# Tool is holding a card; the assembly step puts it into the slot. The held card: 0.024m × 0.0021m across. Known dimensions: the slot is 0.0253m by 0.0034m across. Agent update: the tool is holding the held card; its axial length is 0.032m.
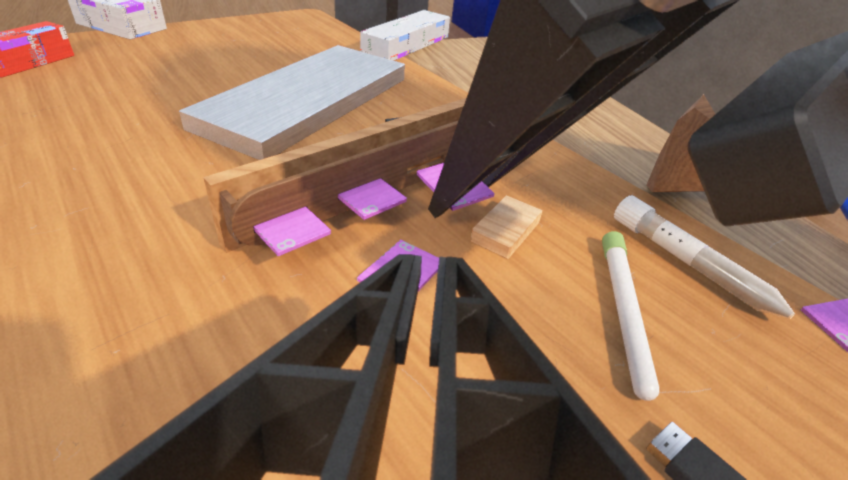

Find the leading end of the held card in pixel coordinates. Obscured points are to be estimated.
[437, 166]

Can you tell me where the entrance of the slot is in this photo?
[426, 164]

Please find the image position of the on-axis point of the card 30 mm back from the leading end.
[471, 199]

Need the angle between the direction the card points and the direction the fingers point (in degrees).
64°

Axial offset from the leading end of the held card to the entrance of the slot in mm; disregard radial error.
8.4 mm

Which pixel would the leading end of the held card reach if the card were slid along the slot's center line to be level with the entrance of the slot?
[426, 159]

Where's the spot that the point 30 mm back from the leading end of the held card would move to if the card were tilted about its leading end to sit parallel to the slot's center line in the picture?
[480, 194]

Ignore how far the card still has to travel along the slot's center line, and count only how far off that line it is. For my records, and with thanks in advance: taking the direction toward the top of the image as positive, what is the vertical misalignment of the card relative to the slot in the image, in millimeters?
+2.0 mm

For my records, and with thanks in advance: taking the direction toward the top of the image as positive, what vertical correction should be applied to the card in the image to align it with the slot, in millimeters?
-2.0 mm

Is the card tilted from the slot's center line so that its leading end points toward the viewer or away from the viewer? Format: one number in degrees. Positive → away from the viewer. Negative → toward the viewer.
6

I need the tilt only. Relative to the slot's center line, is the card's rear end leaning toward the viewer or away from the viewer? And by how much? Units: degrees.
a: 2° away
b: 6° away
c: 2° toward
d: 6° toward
d

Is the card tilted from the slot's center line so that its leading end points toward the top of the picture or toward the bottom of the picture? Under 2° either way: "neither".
up

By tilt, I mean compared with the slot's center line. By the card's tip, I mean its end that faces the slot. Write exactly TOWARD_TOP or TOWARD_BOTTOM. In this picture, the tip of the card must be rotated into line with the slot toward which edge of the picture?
TOWARD_BOTTOM

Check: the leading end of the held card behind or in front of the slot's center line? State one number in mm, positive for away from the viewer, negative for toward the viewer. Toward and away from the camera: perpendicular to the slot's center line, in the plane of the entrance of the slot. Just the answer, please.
-2.0

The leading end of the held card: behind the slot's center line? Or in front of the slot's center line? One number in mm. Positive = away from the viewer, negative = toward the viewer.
-2.0
